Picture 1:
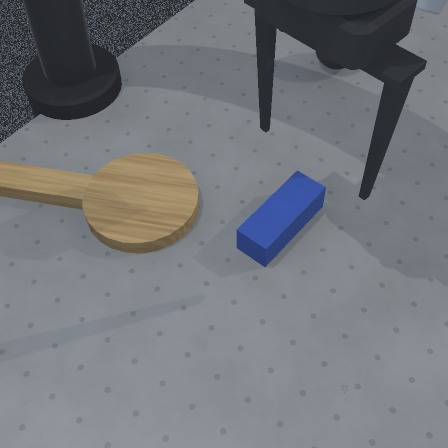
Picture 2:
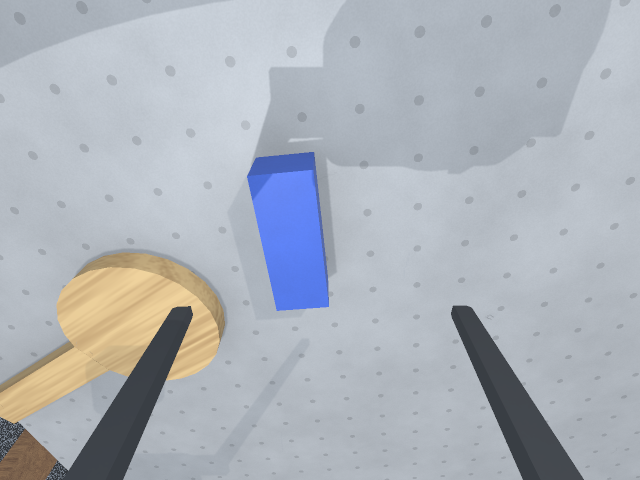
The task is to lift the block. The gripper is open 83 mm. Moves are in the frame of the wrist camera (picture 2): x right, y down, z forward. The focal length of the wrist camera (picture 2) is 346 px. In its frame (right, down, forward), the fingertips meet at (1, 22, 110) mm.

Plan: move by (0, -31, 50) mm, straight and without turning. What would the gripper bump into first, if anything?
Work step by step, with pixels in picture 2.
Path of the gripper's tip: (321, 310) to (321, 221)
Height above the table: 77 mm to 18 mm
Nothing is in the way.
Answer: Nothing

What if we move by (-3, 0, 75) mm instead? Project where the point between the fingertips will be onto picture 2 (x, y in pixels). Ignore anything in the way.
(316, 281)

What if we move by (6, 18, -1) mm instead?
(341, 368)

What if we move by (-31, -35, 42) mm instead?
(251, 212)

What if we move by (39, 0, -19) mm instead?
(469, 324)

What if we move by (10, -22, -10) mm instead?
(355, 239)

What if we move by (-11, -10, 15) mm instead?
(290, 274)

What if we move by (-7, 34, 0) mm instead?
(298, 417)
